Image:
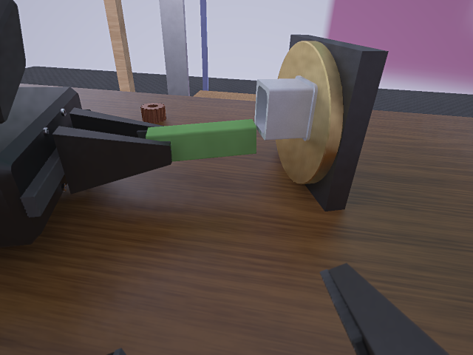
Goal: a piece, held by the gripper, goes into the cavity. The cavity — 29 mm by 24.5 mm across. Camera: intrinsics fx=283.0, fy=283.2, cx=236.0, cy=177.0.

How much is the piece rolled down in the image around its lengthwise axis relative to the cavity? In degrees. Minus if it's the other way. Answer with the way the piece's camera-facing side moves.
1
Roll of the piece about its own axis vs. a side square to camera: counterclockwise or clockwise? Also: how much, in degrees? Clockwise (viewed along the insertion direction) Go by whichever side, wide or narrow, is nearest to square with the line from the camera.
25° clockwise
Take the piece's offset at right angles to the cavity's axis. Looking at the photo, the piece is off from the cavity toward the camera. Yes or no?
No
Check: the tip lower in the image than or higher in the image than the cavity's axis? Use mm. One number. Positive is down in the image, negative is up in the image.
19
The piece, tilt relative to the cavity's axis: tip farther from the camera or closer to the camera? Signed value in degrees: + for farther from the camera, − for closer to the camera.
-4
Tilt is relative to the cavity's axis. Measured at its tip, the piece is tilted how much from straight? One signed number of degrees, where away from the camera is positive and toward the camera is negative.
-4°
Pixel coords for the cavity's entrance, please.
(261, 109)
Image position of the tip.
(254, 136)
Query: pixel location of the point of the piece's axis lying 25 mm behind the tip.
(220, 139)
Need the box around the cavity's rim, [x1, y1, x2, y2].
[255, 83, 267, 135]
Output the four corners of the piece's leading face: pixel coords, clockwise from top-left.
(251, 118), (256, 126), (256, 154), (251, 144)
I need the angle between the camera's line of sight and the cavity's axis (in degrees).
74
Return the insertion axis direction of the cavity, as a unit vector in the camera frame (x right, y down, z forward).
[0.98, -0.08, 0.18]
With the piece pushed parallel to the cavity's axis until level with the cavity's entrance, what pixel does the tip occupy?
(258, 136)
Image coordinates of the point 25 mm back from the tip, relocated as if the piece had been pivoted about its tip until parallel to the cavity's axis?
(220, 138)
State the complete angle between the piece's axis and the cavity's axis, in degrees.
4
